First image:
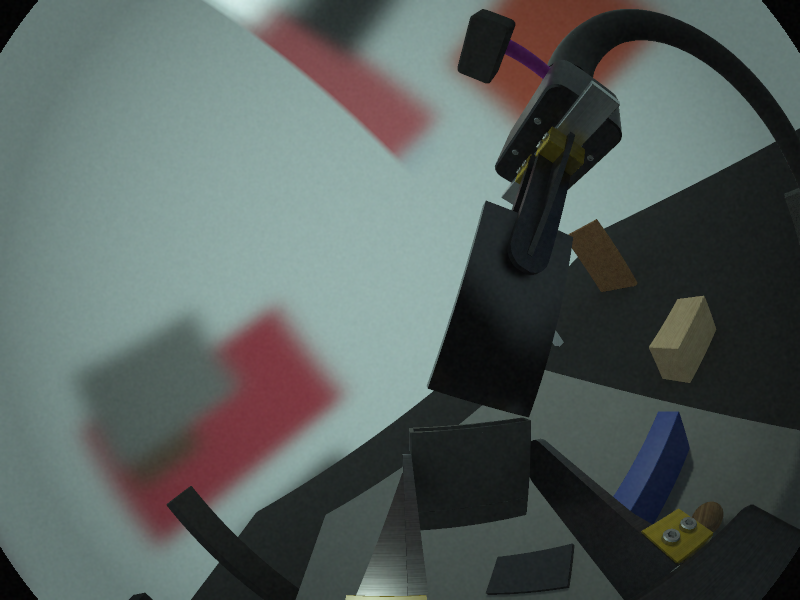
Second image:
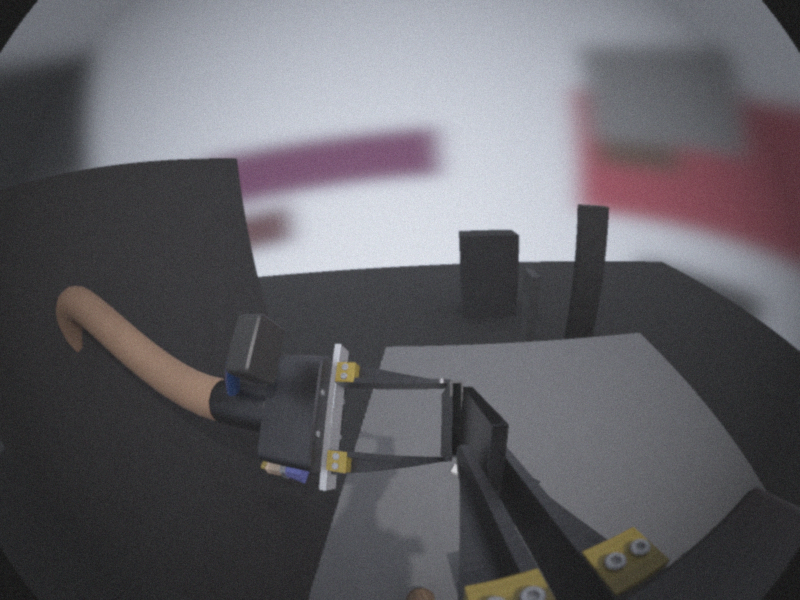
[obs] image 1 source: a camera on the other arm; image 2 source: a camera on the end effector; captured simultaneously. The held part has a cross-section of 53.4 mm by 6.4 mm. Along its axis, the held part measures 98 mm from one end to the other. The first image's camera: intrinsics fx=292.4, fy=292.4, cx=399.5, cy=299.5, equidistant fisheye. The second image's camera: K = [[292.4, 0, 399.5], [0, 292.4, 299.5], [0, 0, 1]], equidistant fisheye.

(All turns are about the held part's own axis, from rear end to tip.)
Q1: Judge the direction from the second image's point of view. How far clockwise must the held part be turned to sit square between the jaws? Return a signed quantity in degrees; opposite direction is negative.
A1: -6

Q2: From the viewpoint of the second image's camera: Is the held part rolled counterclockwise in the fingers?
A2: No

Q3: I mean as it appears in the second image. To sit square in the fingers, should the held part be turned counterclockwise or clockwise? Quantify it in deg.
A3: Counterclockwise, 6°

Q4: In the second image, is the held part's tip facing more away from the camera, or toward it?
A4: Away

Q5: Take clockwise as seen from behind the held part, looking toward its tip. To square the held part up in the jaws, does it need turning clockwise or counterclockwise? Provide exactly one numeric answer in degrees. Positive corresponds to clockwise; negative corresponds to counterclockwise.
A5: -6
